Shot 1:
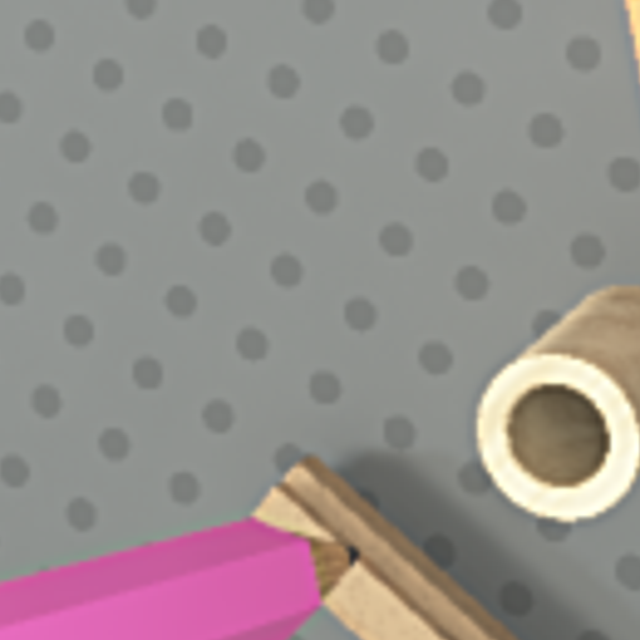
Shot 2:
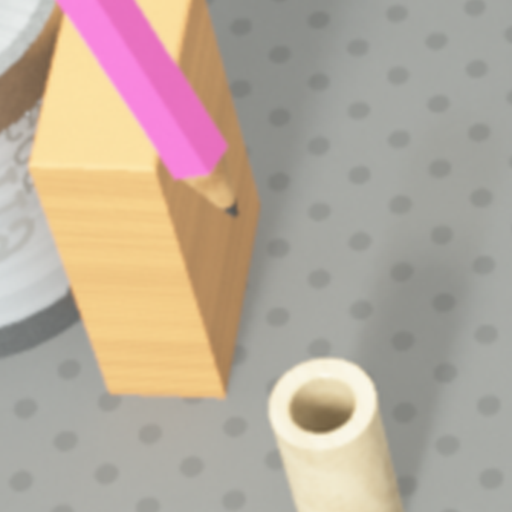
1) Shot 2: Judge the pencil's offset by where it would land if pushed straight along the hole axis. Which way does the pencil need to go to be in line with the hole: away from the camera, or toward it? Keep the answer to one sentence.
It needs to go away from the camera.
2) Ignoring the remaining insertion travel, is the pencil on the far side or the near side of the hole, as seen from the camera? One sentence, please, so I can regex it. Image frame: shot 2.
It is on the near side.
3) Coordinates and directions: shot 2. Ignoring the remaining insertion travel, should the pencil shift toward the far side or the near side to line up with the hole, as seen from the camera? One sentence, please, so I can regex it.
It should shift toward the far side.
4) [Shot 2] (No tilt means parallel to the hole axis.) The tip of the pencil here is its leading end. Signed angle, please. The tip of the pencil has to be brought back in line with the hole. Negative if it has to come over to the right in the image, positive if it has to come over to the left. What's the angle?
10°
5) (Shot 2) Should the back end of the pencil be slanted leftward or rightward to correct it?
It should be slanted rightward.
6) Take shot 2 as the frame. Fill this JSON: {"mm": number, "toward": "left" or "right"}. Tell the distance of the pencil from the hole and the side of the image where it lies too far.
{"mm": 5.4, "toward": "left"}
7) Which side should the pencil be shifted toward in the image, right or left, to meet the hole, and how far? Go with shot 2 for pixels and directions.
Right, 5.4 mm
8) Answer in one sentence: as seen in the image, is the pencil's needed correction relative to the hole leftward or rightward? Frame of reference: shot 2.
Its needed correction is rightward.
